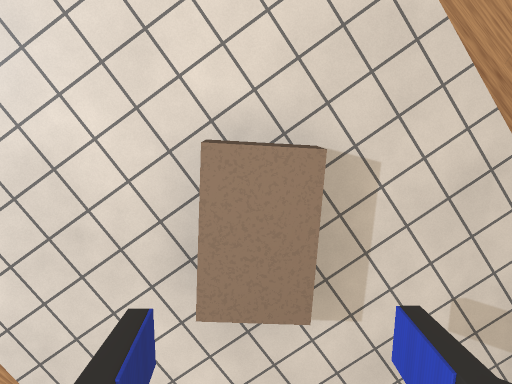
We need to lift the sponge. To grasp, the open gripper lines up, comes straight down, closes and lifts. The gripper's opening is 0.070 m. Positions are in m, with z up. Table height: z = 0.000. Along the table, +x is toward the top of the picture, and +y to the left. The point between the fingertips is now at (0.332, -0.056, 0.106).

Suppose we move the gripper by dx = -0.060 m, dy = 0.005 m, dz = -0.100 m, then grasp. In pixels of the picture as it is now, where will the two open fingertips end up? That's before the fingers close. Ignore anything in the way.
(191, 330) and (310, 328)

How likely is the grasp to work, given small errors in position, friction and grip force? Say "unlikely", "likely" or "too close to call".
unlikely

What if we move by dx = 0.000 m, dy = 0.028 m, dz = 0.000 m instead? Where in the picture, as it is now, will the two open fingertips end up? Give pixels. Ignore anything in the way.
(57, 338) and (300, 335)

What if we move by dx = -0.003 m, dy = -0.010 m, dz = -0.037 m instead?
(202, 289) and (379, 287)
